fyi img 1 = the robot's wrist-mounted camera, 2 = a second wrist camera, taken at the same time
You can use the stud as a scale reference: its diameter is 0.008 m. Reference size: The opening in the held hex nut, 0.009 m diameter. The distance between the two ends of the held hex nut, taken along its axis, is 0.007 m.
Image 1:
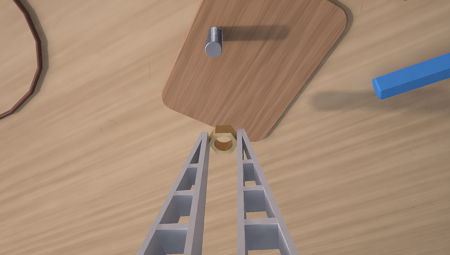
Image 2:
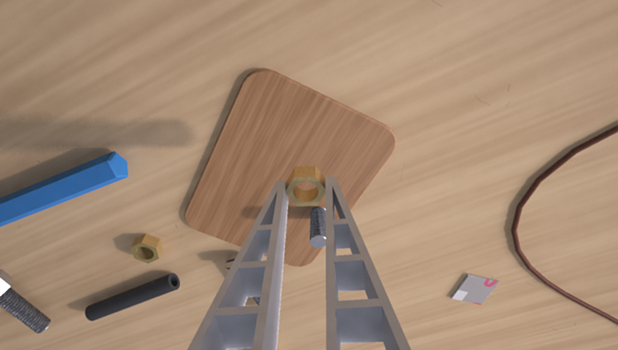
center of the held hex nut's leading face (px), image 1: (223, 135)
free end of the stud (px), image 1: (213, 50)
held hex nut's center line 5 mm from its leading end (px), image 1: (223, 141)
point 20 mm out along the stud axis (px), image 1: (211, 69)
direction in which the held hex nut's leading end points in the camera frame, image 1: [0.03, -0.58, 0.81]
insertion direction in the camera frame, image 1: [0.03, -0.59, 0.80]
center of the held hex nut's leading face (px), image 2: (306, 180)
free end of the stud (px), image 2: (318, 242)
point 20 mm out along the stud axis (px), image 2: (318, 277)
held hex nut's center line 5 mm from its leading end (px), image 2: (305, 188)
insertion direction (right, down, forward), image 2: [0.03, -0.57, 0.82]
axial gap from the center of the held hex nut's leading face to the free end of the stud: 10.7 mm
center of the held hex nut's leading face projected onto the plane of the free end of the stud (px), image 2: (307, 164)
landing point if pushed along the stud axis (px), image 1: (224, 122)
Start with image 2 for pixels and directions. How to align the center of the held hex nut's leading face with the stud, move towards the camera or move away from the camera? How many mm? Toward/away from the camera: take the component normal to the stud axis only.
away, 40.4 mm
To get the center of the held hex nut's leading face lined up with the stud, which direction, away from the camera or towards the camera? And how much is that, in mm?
away, 40.4 mm
